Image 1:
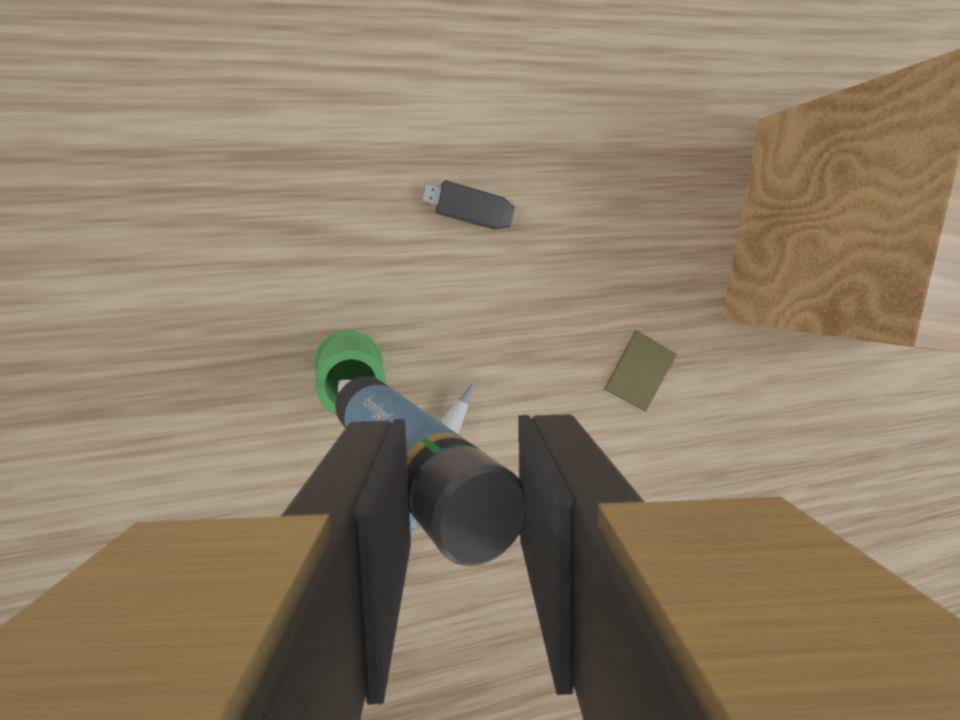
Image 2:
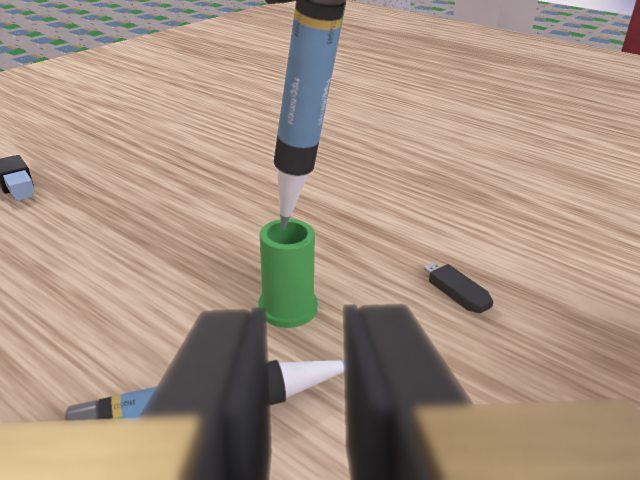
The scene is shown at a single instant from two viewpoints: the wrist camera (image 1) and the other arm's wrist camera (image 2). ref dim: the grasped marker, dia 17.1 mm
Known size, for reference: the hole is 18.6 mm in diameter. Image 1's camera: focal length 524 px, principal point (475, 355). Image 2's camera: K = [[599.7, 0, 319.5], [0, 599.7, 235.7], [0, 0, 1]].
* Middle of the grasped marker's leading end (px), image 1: (340, 382)
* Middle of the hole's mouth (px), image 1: (351, 384)
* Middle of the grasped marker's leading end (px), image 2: (283, 228)
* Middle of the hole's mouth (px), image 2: (287, 232)
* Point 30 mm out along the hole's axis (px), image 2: (286, 173)
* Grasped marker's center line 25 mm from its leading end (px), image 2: (290, 184)
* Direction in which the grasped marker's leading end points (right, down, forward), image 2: [-0.17, 0.75, 0.64]
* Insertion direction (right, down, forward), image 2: [-0.02, 0.83, 0.55]
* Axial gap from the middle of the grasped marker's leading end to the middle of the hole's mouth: 0 mm
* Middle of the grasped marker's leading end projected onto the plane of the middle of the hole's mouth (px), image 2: (283, 228)
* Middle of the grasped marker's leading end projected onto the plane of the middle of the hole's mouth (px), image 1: (340, 382)
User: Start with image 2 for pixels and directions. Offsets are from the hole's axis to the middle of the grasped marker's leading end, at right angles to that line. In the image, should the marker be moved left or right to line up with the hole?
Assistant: Right
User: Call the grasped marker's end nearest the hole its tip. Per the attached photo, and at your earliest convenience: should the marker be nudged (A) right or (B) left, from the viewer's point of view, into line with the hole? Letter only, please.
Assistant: A
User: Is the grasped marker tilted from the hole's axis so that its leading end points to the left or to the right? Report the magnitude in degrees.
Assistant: 8.0 deg left
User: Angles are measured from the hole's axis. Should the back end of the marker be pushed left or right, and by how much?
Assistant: Left, 8.0°
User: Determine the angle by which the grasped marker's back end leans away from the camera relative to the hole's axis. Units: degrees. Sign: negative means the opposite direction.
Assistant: -7.3
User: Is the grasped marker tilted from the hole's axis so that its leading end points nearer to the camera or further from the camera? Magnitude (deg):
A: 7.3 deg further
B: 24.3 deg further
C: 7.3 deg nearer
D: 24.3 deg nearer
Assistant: A
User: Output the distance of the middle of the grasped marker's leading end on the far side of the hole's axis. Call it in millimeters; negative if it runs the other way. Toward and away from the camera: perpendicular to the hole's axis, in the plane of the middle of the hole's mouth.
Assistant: 3
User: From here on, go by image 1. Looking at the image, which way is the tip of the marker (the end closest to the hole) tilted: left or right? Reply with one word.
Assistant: left
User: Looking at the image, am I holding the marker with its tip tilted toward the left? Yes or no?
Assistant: Yes
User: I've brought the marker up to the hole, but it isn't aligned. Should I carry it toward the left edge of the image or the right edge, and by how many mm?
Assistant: The right edge, 4 mm
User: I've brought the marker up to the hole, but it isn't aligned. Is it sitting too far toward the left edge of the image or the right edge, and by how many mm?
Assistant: The left edge, 4 mm
